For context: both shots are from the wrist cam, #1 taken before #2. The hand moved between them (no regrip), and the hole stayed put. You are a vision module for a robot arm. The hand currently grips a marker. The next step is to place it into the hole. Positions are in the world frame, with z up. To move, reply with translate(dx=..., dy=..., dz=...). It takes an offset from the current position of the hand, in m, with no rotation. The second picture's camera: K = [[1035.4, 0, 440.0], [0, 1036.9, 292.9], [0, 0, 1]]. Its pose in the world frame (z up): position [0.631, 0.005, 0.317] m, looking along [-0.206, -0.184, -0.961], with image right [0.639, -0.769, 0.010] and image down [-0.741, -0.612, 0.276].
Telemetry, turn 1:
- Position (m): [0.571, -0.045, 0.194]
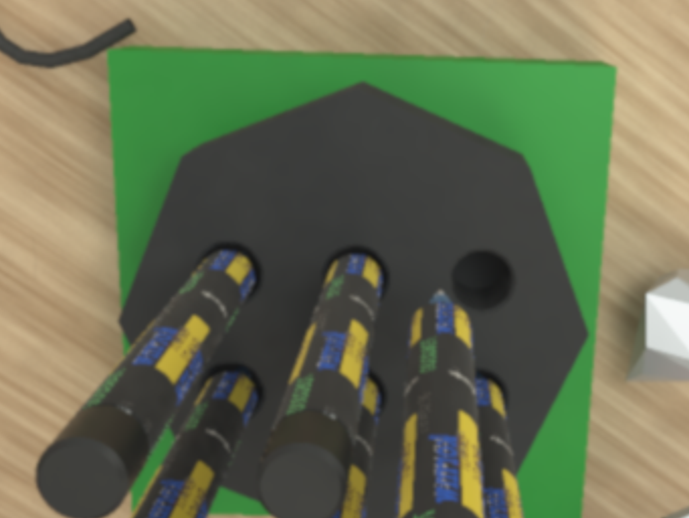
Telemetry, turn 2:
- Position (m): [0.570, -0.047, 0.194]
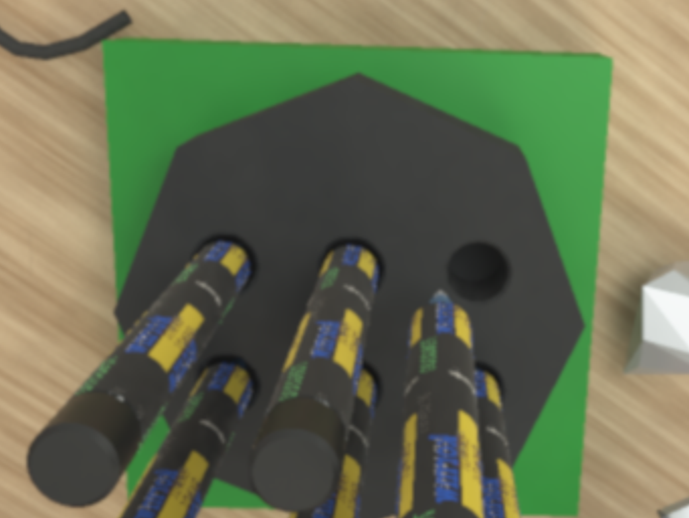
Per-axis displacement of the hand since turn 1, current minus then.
[-0.001, -0.002, 0.000]

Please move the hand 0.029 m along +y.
translate(dx=0.000, dy=0.029, dz=0.000)
